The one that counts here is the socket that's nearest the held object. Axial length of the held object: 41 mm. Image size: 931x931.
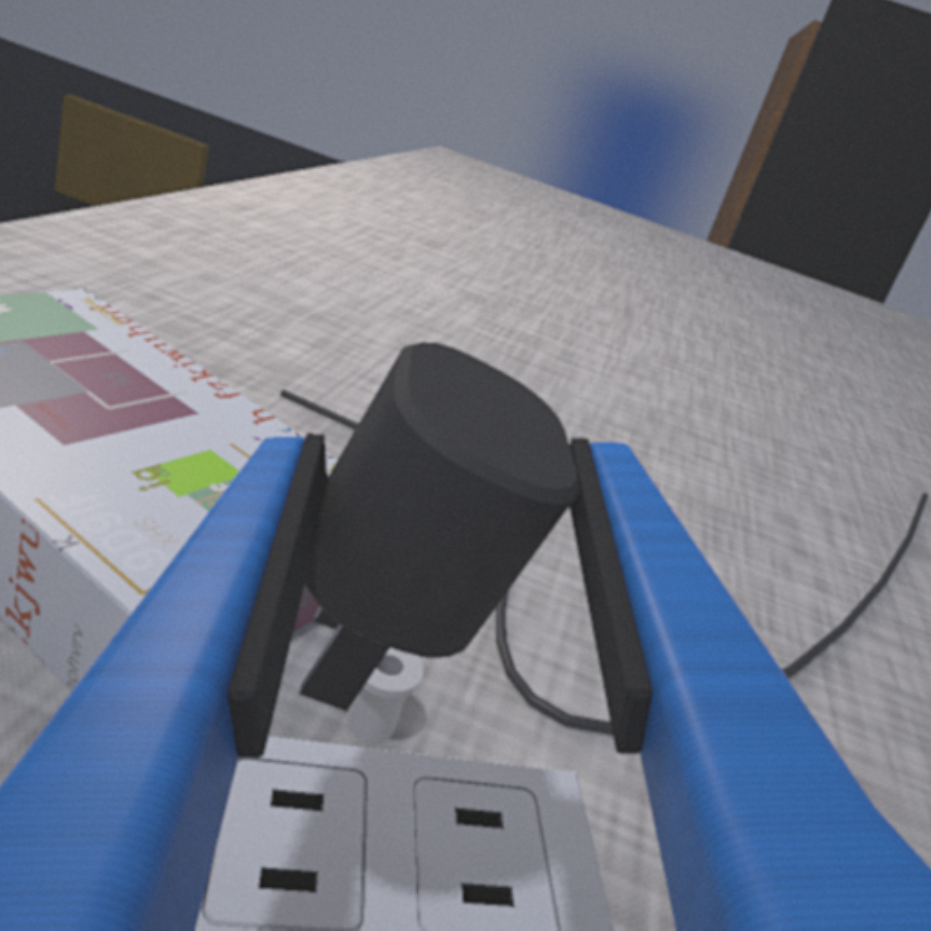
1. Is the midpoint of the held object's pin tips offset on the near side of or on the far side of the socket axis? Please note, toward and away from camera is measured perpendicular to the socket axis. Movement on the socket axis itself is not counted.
near side

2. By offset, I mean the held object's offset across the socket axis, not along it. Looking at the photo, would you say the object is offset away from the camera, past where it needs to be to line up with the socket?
No

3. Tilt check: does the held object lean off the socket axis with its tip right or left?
left

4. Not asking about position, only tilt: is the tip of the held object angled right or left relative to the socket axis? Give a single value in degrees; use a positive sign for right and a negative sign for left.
-13.5

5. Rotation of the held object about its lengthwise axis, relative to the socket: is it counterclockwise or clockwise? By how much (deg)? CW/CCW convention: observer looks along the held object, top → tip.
clockwise, 3.2°

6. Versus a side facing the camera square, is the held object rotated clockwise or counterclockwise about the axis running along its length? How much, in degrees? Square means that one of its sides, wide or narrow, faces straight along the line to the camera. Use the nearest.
counterclockwise, 16.7°
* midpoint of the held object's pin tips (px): (329, 662)
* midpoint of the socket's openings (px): (293, 838)
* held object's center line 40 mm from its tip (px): (486, 418)
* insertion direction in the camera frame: [-0.30, 0.88, 0.38]
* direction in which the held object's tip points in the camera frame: [-0.51, 0.79, 0.34]
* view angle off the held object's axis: 48.8°
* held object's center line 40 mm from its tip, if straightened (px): (407, 386)
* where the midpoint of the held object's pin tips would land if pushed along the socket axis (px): (277, 843)
